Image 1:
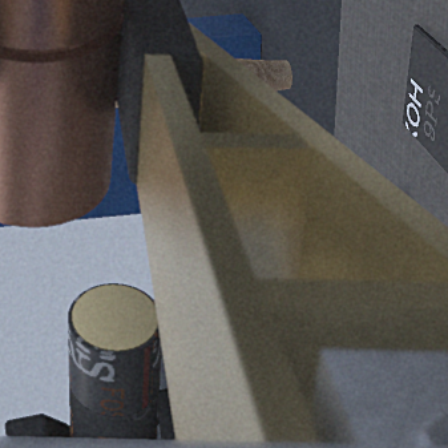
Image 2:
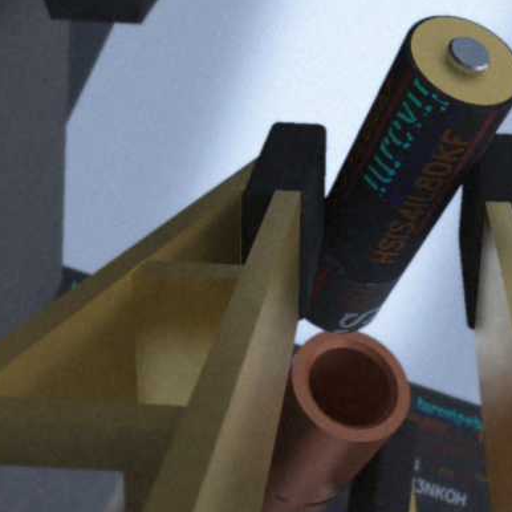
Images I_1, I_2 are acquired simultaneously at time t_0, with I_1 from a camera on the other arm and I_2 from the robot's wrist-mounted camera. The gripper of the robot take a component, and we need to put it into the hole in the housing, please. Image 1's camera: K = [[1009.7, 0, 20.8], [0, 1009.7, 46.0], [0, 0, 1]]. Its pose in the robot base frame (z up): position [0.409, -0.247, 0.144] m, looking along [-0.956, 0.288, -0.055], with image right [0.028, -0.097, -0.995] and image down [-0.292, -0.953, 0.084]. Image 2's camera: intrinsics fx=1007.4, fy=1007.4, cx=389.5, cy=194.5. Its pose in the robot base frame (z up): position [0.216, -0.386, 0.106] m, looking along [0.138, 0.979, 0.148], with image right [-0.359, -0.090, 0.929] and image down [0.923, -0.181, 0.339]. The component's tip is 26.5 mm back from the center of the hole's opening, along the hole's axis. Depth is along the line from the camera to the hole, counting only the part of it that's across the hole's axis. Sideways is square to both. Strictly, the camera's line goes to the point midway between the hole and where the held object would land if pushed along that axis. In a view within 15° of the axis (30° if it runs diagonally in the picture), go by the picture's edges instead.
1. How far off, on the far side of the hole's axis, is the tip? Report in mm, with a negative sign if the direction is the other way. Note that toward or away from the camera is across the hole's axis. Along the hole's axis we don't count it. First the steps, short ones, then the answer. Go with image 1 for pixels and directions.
Image 1: tip at (115, 316), hole at (32, 171)
Image 2: tip at (333, 291), hole at (352, 383)
Let g be the gap along the axis, d the offset away from image 1's camera, and s the offset to the right in image 1
s ≈ 12.9 mm
In image 1 it looks 21.2 mm out along the axis: 0.74 g - 0.67 d + 0.04 s = 21.2
In image 2 it looks 8.8 mm out along the axis: 0.58 g + 0.7 d - 0.43 s = 8.8
Solving: g = 26.6 mm, d = -1.5 mm
Answer: -1.5
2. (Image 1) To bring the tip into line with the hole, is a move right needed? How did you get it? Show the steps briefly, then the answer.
Tip at (115, 316), hole at (32, 171)
Gap along the axis ≈ 26.5 mm
Pushed straight in, it lands at (126, 185)
Its miss has a component of 94.7 px right
Scale that way ≈ 7.37 px/mm
Offset = 94.7 / 7.37 = 12.8 mm
Answer: no
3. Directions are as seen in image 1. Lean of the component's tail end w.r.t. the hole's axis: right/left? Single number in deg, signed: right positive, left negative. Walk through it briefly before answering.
Tip at (115, 316)
20 mm back along its center line: (113, 403)
If it were straight, that would be at (107, 398)
The difference has a component of 6.3 px right
At about 6.24 px/mm, that's 6.3 / 6.24 = 1.0 mm
Its tail end leans asin(1.0 / 20) = 3° that way, so its tip points left
Answer: +3
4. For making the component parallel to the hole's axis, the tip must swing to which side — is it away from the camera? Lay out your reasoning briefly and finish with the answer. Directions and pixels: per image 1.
Tip at (115, 316)
20 mm back along its center line: (113, 403)
If it were straight, that would be at (107, 398)
The difference has a component of 4.2 px towards the camera
At about 5.32 px/mm, that's 4.2 / 5.32 = 0.8 mm
Its tail end leans asin(0.8 / 20) = 2° that way, so its tip points away from the camera
Answer: no
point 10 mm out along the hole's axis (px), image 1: (31, 224)
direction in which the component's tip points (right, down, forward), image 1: [-0.04, -0.84, -0.54]
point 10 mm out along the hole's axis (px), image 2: (373, 354)
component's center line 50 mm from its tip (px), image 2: (466, 59)
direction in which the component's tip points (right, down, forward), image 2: [-0.33, 0.58, 0.74]
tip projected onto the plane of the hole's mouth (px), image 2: (279, 376)
